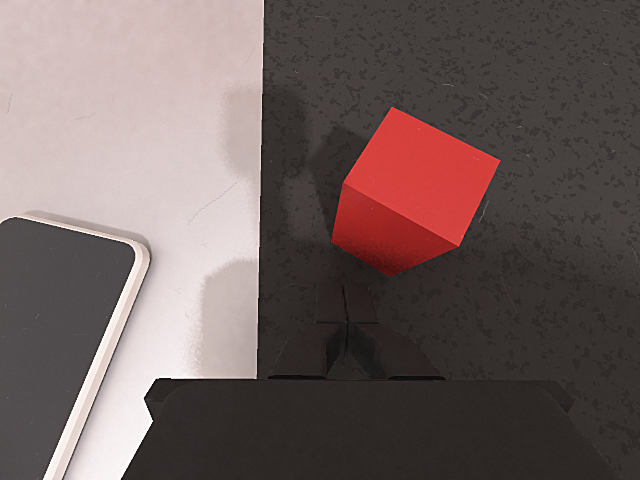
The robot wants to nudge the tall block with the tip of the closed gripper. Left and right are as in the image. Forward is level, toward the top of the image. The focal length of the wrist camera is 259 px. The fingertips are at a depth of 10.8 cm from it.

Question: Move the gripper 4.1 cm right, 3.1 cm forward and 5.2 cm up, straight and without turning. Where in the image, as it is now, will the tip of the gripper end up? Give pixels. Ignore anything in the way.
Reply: (519, 170)

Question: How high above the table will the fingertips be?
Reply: 6.0 cm

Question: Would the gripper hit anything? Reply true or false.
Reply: true

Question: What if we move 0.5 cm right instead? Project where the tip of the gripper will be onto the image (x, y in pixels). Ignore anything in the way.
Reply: (353, 300)

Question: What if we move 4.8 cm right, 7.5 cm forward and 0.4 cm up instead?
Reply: (440, 138)

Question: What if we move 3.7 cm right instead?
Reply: (430, 300)
